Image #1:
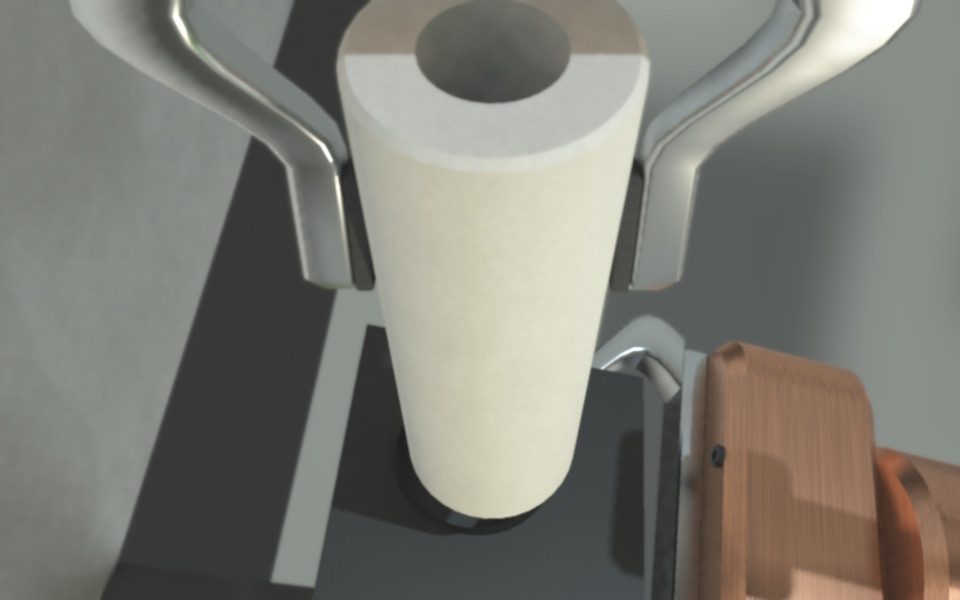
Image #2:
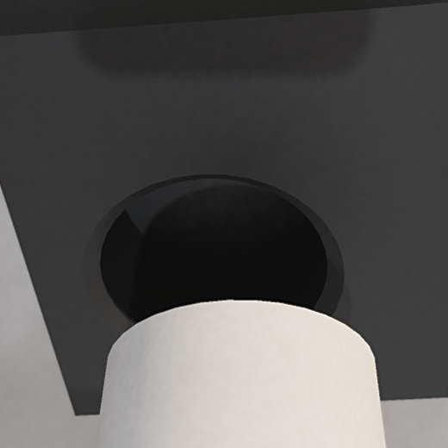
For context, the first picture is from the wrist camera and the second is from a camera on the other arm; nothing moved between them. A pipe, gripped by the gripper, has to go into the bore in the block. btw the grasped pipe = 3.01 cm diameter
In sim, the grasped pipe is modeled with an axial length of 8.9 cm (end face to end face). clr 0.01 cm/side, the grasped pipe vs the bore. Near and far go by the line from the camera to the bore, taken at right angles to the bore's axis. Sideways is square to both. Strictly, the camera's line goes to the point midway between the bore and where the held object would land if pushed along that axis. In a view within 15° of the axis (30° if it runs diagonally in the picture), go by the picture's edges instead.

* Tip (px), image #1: (491, 438)
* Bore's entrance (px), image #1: (473, 450)
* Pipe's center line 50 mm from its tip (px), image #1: (492, 282)
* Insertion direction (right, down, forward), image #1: [-0.21, 0.50, 0.84]
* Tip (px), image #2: (241, 373)
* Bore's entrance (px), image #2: (213, 282)
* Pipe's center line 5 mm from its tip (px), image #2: (240, 415)
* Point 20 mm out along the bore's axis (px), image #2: (207, 406)
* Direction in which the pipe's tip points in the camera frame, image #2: [0.01, -0.75, 0.67]
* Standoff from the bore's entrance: 15.9 mm
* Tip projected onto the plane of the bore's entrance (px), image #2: (241, 279)
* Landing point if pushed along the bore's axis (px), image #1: (473, 467)

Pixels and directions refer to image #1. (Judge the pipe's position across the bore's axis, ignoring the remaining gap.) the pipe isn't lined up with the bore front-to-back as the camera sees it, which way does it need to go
back, away from the camera

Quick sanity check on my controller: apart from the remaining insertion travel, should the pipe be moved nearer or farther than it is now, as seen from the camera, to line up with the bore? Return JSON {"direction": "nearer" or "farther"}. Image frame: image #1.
{"direction": "farther"}

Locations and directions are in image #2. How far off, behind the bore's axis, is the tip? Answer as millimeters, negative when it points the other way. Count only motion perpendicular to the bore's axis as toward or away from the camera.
-0.7

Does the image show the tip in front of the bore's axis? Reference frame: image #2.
Yes
